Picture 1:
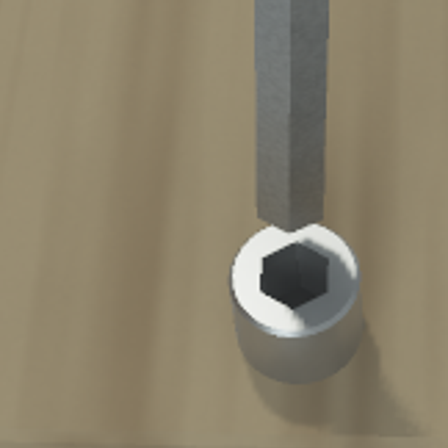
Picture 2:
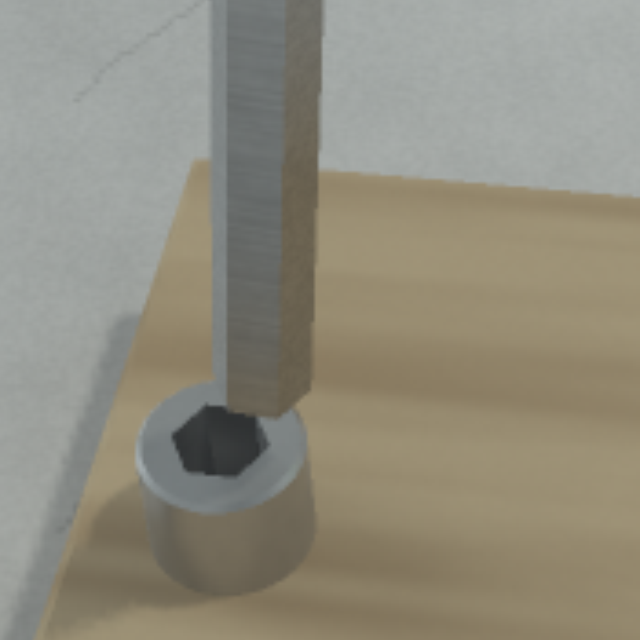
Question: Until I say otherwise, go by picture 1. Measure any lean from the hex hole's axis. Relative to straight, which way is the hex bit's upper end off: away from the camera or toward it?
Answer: Its upper end is off away from the camera.
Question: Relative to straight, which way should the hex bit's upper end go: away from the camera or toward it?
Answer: Its upper end should go toward the camera.
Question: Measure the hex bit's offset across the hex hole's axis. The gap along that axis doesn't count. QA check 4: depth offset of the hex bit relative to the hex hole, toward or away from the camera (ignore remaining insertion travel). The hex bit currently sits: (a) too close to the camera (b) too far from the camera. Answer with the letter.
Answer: b
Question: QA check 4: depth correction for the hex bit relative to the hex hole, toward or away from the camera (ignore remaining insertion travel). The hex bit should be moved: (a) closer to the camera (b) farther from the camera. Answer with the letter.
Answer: a
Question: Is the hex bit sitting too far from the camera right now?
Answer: Yes
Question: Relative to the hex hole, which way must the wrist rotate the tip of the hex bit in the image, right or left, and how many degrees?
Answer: Right, 4 degrees
